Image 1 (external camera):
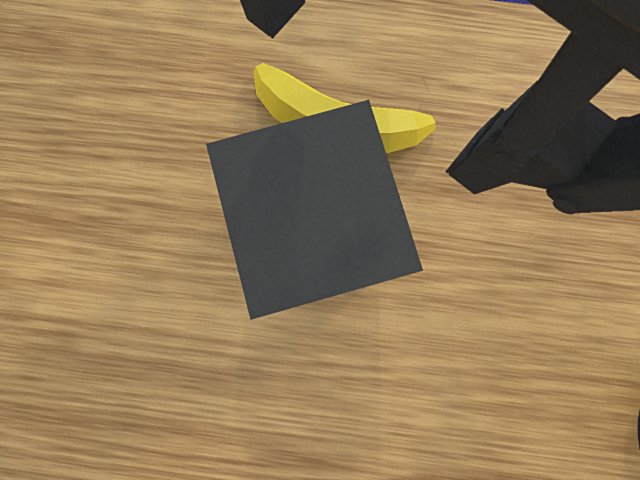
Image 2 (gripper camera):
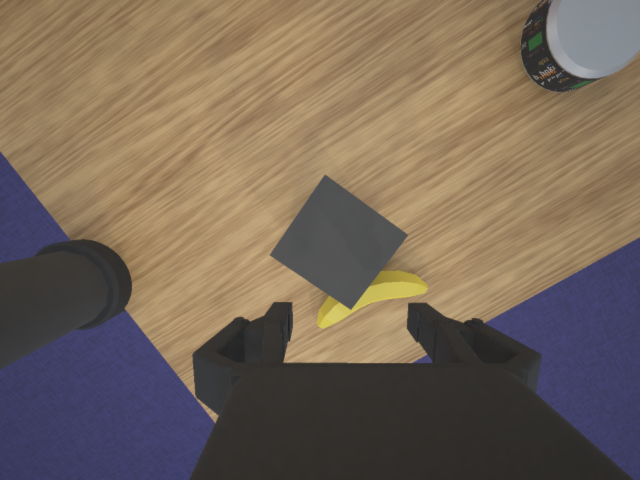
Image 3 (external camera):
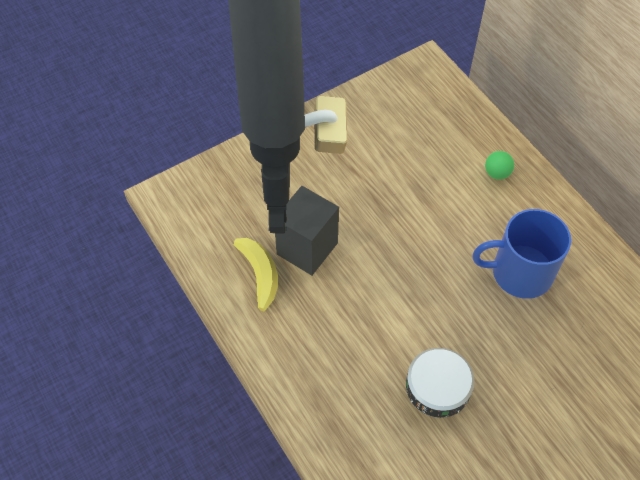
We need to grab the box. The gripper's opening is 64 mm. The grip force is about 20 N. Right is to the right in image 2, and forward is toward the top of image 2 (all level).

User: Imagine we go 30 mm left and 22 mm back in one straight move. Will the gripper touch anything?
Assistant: No
